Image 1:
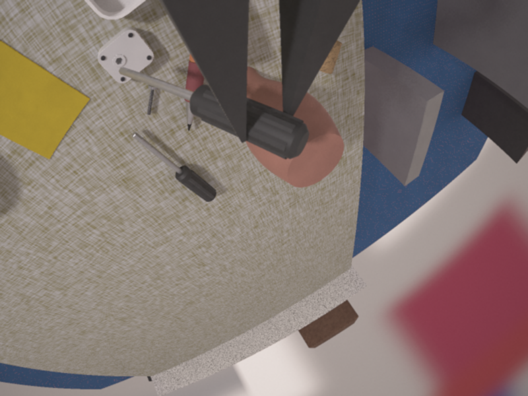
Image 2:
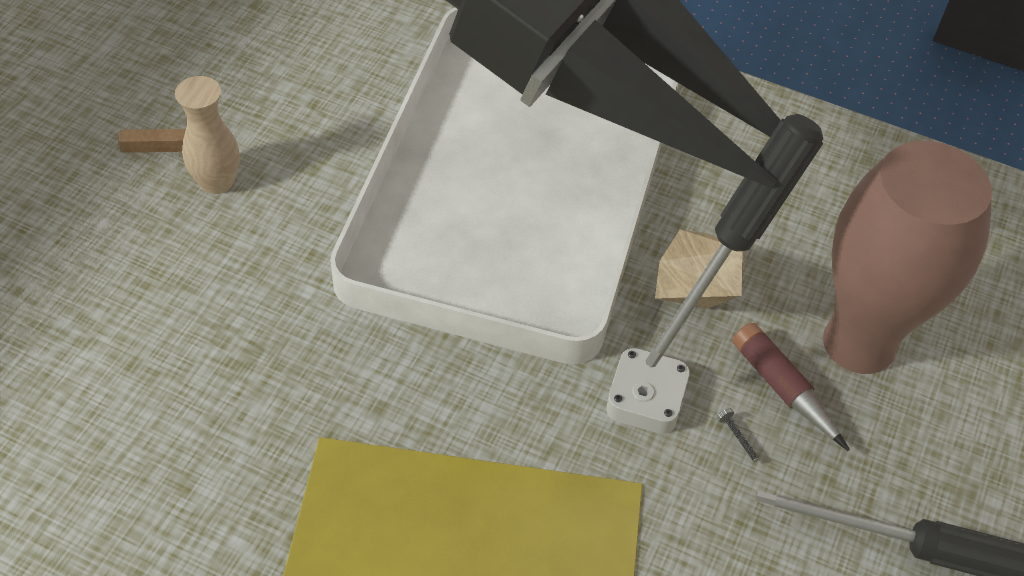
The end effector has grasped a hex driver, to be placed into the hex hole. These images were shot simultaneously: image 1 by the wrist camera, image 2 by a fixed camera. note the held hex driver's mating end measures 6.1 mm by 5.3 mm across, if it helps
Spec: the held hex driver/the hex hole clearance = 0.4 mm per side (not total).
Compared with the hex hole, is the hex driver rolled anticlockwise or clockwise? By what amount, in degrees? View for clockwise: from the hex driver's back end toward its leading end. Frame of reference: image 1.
15 deg clockwise
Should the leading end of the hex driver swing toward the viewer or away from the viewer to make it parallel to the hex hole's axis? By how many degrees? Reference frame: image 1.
1 deg away
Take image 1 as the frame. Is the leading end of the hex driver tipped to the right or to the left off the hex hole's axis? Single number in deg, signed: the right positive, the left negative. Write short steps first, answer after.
Leading end at (121, 70)
50 mm back along its center line: (163, 85)
If it were straight, that would be at (126, 98)
The difference has a component of 39.8 px to the right
At about 1.53 px/mm, that's 39.8 / 1.53 = 26.0 mm
Its back end leans asin(26.0 / 50) = 31° that way, so its leading end points to the left
So: -31
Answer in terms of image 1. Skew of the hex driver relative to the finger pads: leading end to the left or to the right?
left
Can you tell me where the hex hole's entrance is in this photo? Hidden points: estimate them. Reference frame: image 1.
(119, 61)
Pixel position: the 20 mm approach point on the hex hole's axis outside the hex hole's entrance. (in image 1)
(120, 69)
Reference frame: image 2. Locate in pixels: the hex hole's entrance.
(643, 391)
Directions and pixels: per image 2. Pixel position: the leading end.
(649, 364)
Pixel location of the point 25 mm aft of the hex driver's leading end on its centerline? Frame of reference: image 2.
(673, 328)
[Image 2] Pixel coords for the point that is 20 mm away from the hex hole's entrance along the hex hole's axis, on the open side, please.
(648, 370)
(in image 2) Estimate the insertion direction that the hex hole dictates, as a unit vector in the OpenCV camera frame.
[-0.04, 0.59, 0.81]
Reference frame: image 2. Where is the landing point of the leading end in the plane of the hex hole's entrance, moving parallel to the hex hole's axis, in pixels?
(643, 389)
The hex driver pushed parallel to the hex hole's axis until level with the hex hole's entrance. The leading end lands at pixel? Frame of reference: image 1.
(119, 60)
